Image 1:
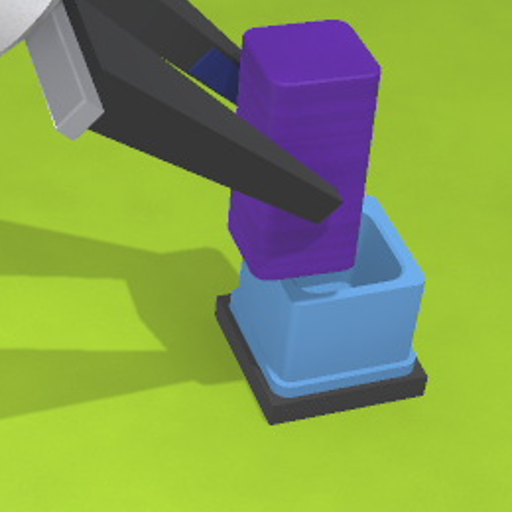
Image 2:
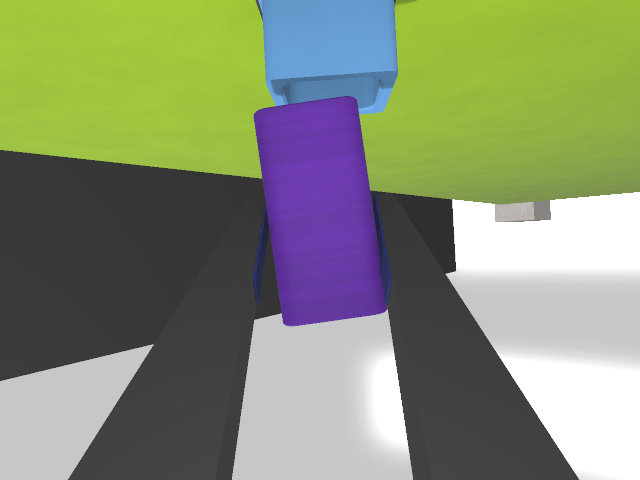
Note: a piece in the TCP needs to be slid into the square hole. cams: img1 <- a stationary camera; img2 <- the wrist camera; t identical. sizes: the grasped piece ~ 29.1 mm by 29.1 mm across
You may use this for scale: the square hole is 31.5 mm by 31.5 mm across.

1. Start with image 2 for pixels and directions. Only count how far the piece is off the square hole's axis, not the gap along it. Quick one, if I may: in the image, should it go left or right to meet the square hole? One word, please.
right
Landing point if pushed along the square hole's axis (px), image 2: [304, 80]
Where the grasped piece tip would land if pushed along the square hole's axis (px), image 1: [285, 277]
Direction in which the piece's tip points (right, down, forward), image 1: [-0.03, 0.74, 0.67]
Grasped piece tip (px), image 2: [305, 117]

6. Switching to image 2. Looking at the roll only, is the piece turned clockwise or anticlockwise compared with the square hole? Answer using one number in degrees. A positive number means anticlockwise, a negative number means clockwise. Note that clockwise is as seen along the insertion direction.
-3
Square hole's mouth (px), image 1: [335, 248]

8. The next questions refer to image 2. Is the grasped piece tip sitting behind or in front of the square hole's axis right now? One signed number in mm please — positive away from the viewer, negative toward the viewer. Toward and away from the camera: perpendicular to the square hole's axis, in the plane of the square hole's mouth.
-17.7

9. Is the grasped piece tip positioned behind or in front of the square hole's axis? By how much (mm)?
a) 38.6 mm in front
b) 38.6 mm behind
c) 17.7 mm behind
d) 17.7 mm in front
d
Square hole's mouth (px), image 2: [331, 98]
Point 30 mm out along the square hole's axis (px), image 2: [336, 185]
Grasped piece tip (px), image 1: [290, 246]
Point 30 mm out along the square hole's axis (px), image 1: [349, 162]
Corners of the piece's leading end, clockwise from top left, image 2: [252, 109], [356, 94], [348, 123], [265, 135]
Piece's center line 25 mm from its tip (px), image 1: [298, 167]

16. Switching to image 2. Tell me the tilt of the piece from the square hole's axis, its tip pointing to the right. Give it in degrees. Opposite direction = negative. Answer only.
-5
